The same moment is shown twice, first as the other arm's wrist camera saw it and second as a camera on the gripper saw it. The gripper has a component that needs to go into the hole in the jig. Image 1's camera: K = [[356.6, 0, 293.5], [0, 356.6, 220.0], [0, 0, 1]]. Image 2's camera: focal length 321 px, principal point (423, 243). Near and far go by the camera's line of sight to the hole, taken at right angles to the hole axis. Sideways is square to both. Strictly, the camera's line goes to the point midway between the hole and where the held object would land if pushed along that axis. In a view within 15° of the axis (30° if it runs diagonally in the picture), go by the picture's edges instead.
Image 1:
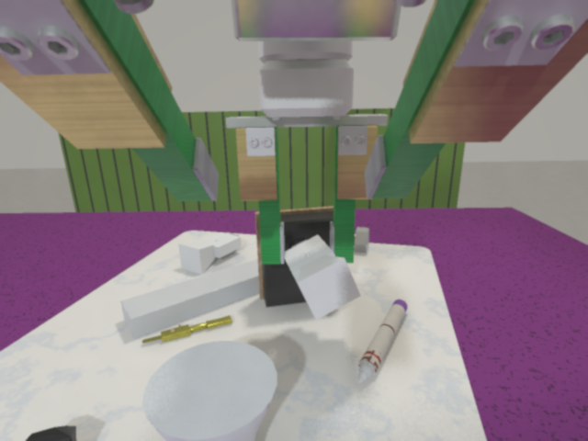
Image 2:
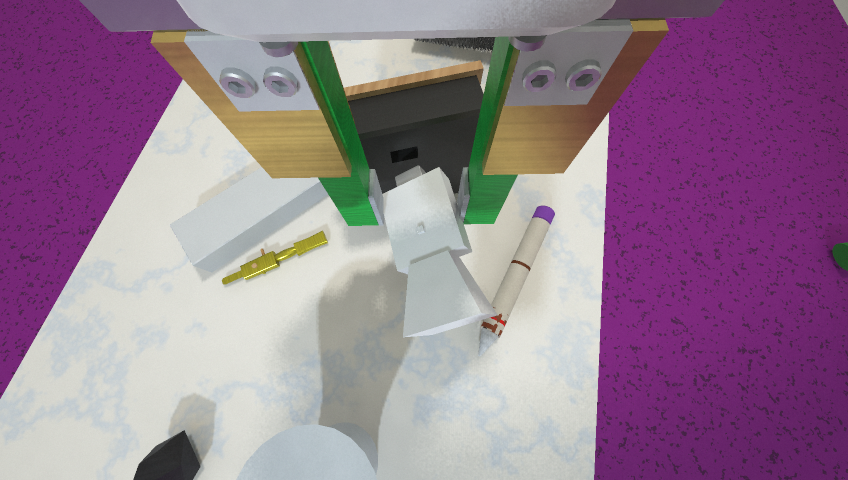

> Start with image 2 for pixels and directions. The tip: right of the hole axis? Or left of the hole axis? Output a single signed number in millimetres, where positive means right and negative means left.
+0.5
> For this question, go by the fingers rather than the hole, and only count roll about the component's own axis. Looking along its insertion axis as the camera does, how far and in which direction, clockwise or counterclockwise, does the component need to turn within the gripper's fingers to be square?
It needs to turn 23° clockwise in the fingers.
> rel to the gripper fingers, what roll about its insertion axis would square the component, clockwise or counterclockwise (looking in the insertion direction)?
clockwise
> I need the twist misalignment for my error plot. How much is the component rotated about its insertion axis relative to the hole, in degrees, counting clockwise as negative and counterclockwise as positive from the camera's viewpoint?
23°
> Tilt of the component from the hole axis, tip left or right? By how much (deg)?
left, 1 degree
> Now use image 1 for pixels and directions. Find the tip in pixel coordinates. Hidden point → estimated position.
(301, 247)
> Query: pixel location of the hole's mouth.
(297, 244)
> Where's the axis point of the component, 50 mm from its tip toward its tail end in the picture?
(320, 276)
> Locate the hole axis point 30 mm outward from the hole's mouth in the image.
(306, 260)
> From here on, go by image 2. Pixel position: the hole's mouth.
(404, 154)
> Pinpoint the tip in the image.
(410, 174)
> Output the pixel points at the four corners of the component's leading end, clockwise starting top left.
(395, 176), (418, 164), (426, 173), (403, 184)
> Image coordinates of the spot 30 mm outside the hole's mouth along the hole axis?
(419, 212)
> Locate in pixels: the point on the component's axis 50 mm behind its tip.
(440, 280)
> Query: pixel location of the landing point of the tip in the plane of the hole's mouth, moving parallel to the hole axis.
(405, 152)
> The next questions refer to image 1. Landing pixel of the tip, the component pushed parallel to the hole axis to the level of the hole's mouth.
(297, 242)
